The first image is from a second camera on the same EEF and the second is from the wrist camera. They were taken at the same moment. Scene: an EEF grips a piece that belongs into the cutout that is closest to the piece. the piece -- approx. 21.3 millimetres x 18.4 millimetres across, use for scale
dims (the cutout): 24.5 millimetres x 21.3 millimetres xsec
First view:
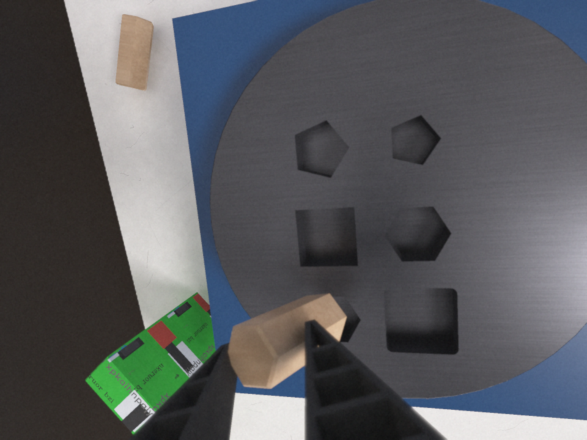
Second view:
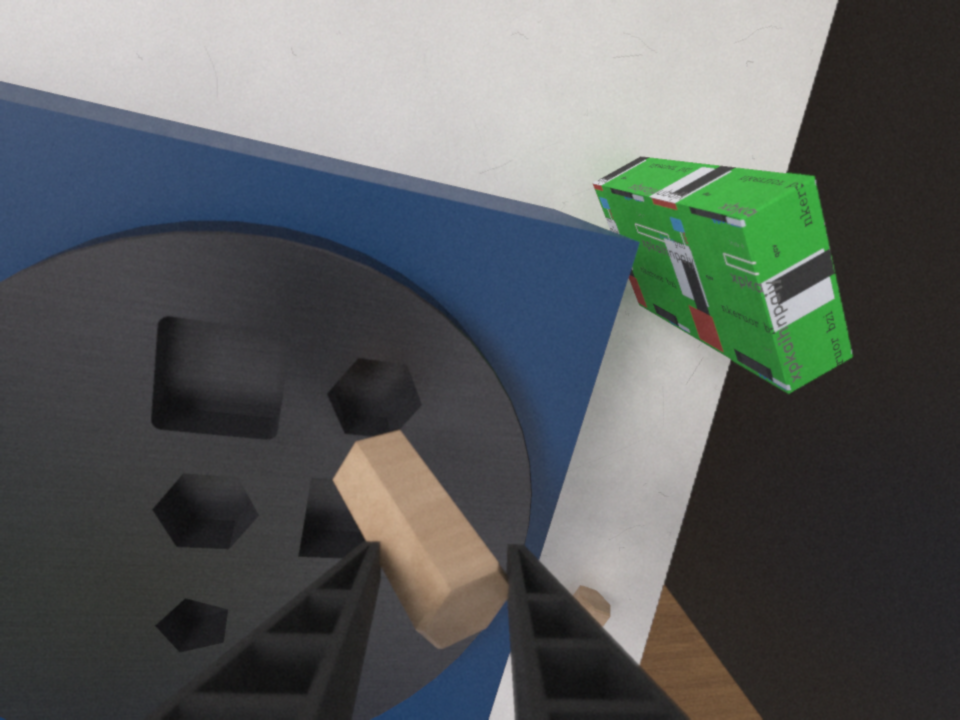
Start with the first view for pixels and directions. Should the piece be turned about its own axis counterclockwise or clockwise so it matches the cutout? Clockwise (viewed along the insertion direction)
Clockwise
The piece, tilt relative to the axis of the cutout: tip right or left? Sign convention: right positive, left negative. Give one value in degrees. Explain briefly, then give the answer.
Tip at (323, 317)
30 mm back along its center line: (277, 342)
If it were straight, that would be at (308, 357)
The difference has a component of 34.4 px left
At about 3.13 px/mm, that's 34.4 / 3.13 = 11.0 mm
Its back end leans asin(11.0 / 30) = 22° that way, so its tip points right
=> 22
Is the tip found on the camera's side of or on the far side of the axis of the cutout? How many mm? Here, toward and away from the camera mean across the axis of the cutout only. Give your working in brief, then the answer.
The first view: tip at (323, 317), cutout at (332, 319)
The second view: tip at (375, 464), cutout at (375, 399)
Let g be the gap along the axis, d the offset away from the first view's camera, and s the offset to the right in the first view
s ≈ -3.7 mm
In the first view it looks 0.4 mm out along the axis: 0.44 g + 0.9 d + 0.02 s = 0.4
In the second view it looks 15.0 mm out along the axis: 0.42 g - 0.67 d - 0.61 s = 15.0
Solving: g = 17.5 mm, d = -8.0 mm
=> Camera's side, 8.0 mm
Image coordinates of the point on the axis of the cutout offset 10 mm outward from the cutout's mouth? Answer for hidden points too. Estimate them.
(329, 329)
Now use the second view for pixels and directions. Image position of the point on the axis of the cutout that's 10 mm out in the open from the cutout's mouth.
(378, 416)
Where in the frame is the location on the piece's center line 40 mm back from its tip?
(459, 594)
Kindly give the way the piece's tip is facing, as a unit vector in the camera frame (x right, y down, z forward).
[-0.52, -0.49, 0.70]
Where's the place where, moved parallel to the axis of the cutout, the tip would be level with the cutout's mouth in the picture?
(370, 430)
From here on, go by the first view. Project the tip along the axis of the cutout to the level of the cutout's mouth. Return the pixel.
(330, 300)
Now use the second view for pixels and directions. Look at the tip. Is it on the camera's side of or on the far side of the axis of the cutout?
Far side
